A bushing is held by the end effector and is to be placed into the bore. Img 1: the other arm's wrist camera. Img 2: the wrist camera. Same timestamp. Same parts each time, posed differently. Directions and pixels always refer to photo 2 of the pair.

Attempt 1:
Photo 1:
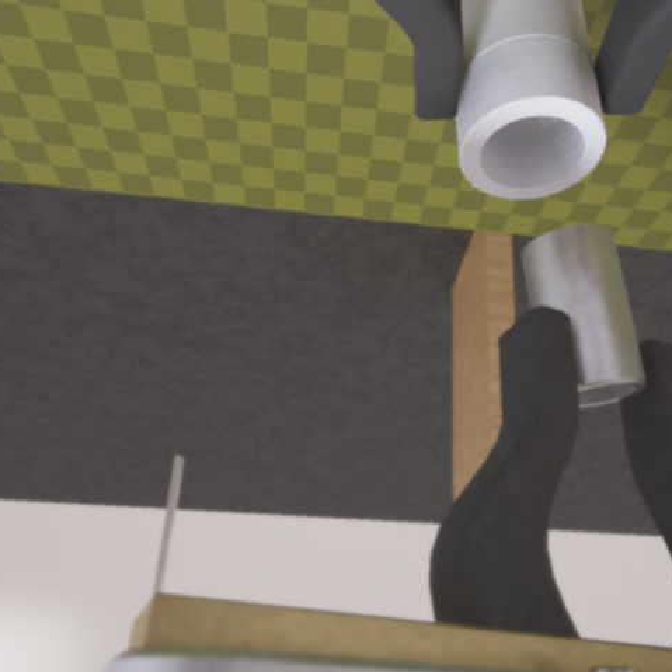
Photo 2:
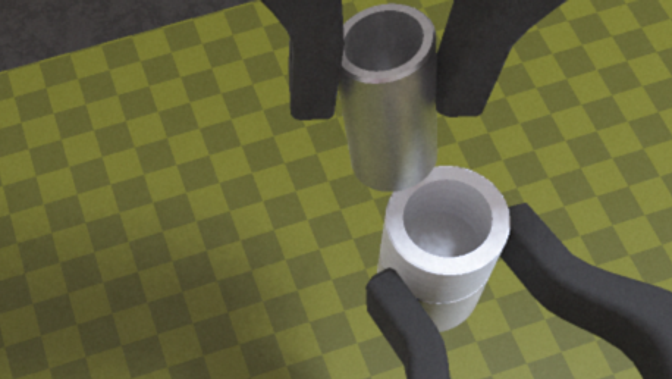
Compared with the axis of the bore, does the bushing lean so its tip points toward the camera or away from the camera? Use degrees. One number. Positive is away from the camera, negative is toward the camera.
-3

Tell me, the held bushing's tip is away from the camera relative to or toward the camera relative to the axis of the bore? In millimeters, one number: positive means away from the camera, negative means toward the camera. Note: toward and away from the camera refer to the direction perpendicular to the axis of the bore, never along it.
+4.2

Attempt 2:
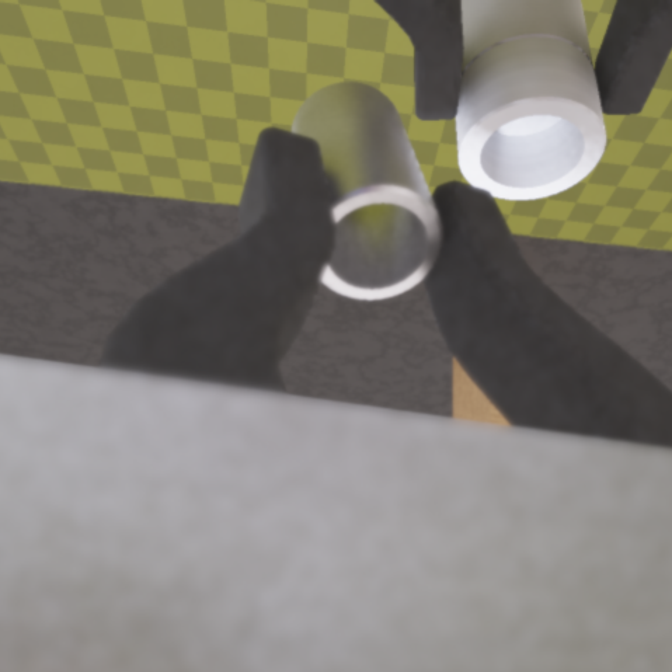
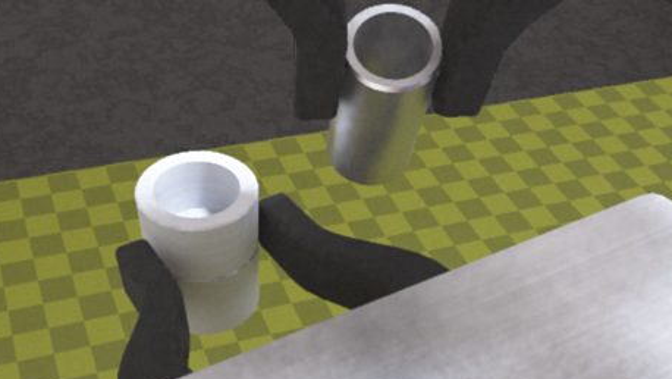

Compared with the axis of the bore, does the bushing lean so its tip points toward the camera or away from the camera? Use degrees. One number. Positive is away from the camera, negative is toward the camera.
+21

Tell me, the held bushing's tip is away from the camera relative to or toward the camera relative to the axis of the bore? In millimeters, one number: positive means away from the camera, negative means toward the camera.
+0.7

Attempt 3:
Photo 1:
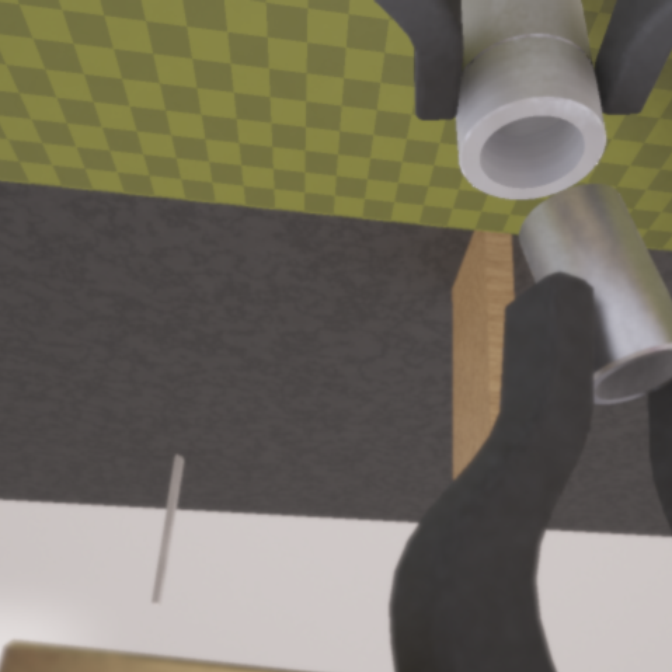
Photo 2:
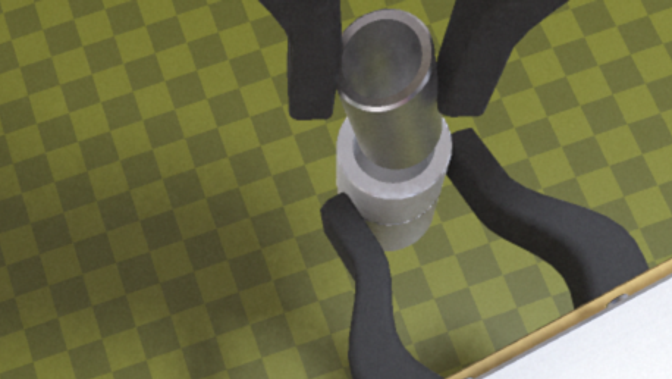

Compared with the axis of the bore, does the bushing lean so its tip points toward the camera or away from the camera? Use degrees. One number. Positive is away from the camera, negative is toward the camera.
+9

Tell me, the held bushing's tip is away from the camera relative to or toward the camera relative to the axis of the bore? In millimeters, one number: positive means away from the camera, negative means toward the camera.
-6.6
